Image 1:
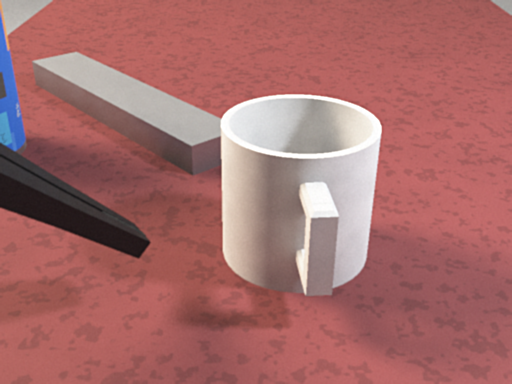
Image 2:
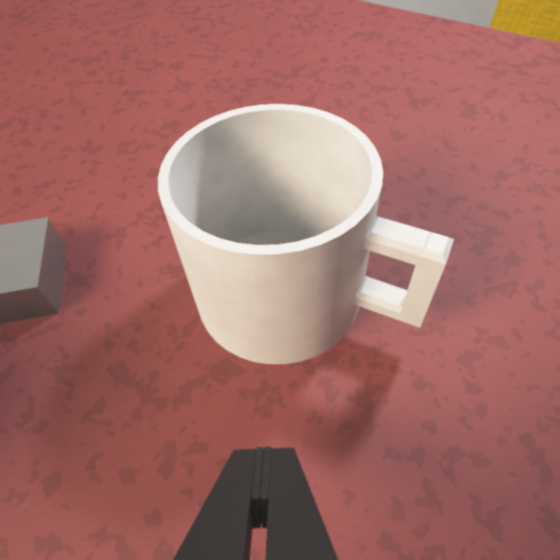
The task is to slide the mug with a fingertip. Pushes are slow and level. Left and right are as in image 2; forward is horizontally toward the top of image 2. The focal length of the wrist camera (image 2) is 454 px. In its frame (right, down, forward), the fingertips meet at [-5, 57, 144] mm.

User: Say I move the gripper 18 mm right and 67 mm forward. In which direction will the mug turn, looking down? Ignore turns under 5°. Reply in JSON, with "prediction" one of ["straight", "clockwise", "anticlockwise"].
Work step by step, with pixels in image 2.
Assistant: The push goes from [264, 459] to [311, 287].
In image 2, it goes mostly up.
The center of mass is at [287, 252].
The push's line passes right of the center of mass.
Pushing up, right of the center of mass, turns it counterclockwise.
Answer: {"prediction": "anticlockwise"}

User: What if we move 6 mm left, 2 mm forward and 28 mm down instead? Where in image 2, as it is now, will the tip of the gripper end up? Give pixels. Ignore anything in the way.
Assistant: [254, 474]

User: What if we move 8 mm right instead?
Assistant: [289, 460]

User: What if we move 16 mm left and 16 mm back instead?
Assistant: [208, 517]

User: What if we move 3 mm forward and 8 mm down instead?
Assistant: [266, 455]

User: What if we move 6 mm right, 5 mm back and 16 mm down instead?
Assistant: [285, 488]
